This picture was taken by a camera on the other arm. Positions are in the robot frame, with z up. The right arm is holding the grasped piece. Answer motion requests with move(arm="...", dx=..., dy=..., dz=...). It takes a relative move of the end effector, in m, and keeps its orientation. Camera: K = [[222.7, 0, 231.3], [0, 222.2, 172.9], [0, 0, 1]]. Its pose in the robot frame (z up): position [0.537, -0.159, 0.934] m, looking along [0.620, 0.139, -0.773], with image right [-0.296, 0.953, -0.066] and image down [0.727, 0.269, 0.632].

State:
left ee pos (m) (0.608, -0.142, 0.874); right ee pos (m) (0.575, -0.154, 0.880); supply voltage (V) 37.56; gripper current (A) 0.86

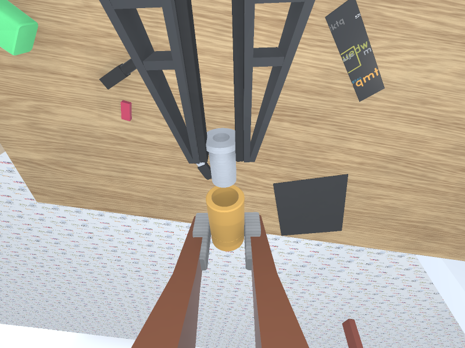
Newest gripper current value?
0.86 A
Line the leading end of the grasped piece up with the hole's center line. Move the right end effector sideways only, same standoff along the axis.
move(arm="right", dx=0.000, dy=0.000, dz=0.003)
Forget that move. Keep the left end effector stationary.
move(arm="left", dx=0.000, dy=0.000, dz=0.000)
